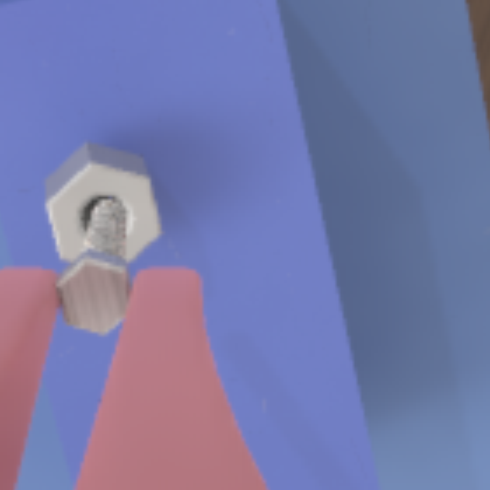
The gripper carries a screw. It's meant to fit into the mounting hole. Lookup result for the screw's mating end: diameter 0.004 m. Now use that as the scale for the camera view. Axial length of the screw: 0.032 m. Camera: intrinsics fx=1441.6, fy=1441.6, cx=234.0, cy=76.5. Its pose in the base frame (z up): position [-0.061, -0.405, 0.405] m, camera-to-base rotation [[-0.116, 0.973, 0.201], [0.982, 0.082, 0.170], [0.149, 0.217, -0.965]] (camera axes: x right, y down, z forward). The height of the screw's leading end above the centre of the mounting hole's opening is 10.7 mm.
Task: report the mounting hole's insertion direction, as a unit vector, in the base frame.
[0.00, 0.00, -1.00]

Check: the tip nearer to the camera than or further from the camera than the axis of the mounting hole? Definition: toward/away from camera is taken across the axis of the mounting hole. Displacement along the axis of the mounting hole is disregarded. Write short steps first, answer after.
Tip at x=110, y=215, mounting hole at x=105, y=219
Gap along the axis ≈ 10.7 mm
Pushed straight in, it lands at x=104, y=186
Its miss has a component of 32.2 px nearer to the camera
Scale that way ≈ 8.25 px/mm
Offset = 32.2 / 8.25 = 3.9 mm
Answer: nearer

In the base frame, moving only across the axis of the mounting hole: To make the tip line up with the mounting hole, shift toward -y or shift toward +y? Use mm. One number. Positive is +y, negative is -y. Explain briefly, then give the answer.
Move to the right ≈ -0.7 mm, along [-0.29, 0.96, 0.00]
Move further from the camera ≈ 3.9 mm, along [0.96, 0.29, 0.00]
y: -0.7 × 0.96 + 3.9 × 0.29 = 0.5 mm
Answer: 0.5

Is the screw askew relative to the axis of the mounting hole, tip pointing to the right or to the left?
right

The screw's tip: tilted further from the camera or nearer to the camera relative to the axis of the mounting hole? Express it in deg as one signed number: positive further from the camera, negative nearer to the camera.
6

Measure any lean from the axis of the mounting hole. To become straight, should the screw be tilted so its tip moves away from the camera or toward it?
It should be tilted so its tip moves toward the camera.

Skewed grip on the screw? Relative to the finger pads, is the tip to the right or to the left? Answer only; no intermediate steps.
left
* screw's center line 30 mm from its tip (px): x=96, y=290
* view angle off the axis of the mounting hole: 18 degrees
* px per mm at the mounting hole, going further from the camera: 8.2
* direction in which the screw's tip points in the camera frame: [-0.04, -0.12, 0.99]
